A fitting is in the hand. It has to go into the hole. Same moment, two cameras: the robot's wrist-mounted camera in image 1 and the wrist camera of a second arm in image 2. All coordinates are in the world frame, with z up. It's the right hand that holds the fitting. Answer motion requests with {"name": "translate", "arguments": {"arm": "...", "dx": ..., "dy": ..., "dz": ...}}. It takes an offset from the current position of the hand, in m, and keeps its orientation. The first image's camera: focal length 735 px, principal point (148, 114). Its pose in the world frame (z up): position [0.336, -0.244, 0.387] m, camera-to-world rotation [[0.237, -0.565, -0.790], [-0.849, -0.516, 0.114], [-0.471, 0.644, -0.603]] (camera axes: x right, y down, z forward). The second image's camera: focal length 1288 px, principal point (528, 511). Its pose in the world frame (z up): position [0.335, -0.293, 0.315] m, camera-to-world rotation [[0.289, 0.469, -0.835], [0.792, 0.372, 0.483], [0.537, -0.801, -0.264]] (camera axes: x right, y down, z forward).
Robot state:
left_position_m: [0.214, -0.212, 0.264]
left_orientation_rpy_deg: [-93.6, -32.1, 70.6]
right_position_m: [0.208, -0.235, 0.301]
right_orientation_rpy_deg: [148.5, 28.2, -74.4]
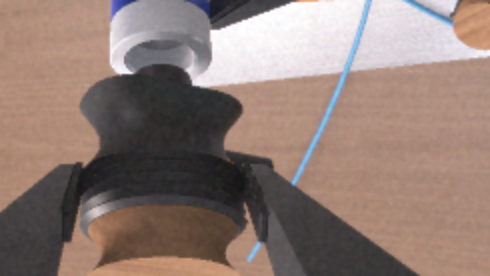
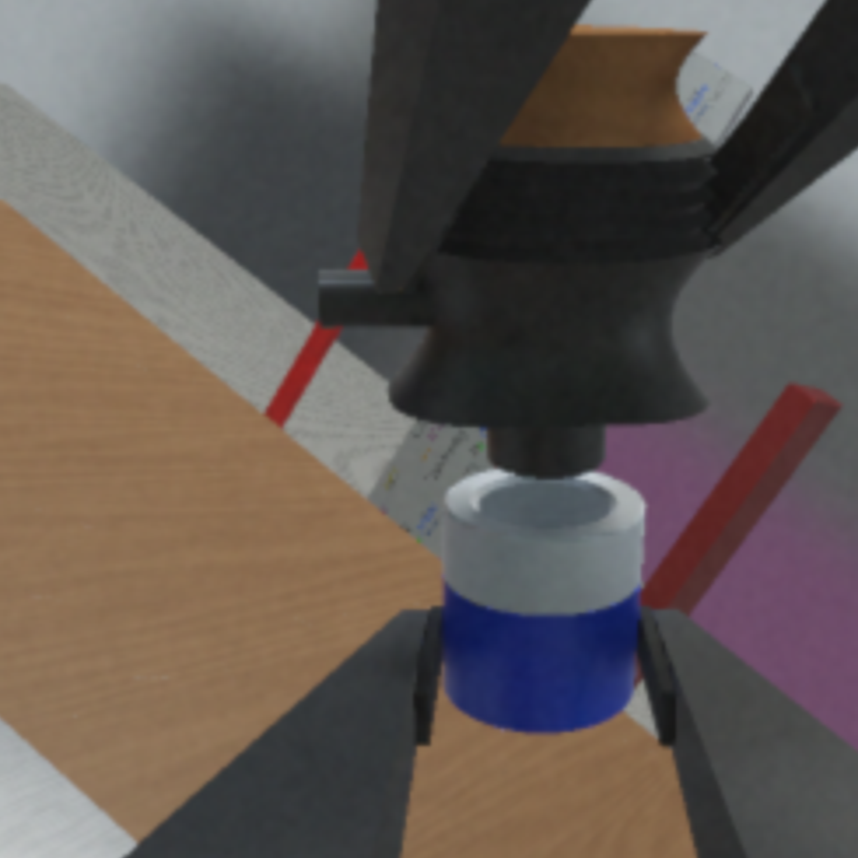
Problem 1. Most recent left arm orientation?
[-93.6, -32.1, 70.6]
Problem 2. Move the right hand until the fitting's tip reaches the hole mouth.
{"name": "translate", "arguments": {"arm": "right", "dx": 0.001, "dy": 0.002, "dz": -0.004}}
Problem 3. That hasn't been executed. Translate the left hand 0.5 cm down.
{"name": "translate", "arguments": {"arm": "left", "dx": 0.000, "dy": 0.000, "dz": -0.005}}
